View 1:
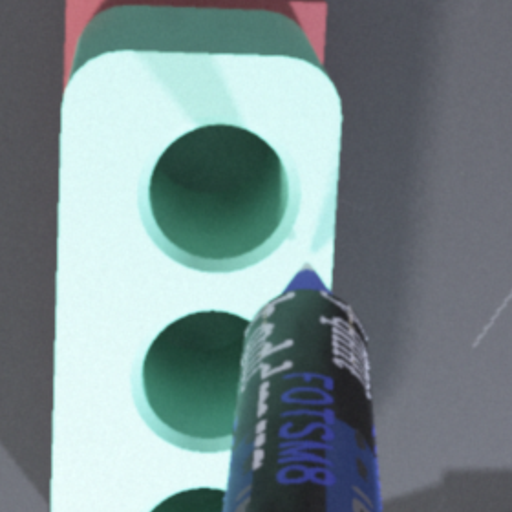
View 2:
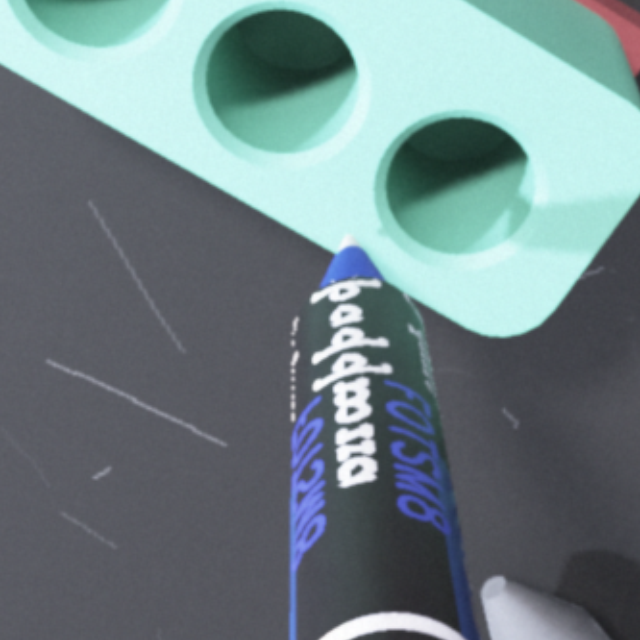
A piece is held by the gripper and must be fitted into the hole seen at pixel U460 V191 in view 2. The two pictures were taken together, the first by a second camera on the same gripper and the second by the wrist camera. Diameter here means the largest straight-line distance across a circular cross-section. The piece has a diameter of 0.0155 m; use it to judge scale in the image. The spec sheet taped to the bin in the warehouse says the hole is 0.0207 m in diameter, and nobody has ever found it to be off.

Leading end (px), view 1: [307, 266]
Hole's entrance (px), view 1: [219, 195]
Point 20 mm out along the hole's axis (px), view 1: [226, 238]
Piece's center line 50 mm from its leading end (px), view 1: [304, 401]
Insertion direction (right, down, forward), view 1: [-0.10, -0.20, 0.97]
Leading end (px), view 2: [350, 239]
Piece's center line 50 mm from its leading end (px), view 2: [364, 401]
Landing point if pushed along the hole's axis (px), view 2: [350, 231]
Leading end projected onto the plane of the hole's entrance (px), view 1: [305, 260]
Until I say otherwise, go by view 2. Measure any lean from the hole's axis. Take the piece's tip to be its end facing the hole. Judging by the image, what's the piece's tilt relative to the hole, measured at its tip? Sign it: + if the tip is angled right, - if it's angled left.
-4°
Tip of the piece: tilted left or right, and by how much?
Left by 4°
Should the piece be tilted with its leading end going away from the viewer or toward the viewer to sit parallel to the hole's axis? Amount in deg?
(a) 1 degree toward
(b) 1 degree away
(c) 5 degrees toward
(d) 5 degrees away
c
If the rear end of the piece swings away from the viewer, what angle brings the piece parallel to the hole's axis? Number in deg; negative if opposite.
5
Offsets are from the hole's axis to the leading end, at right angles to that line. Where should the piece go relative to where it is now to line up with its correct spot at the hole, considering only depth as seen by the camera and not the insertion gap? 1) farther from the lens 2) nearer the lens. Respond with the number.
2
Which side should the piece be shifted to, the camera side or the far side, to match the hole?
The camera side, 6 mm.
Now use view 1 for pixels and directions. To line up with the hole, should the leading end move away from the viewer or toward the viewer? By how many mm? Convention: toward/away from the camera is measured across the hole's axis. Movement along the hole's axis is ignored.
Toward, 13 mm
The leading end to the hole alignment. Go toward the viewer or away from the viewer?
Toward
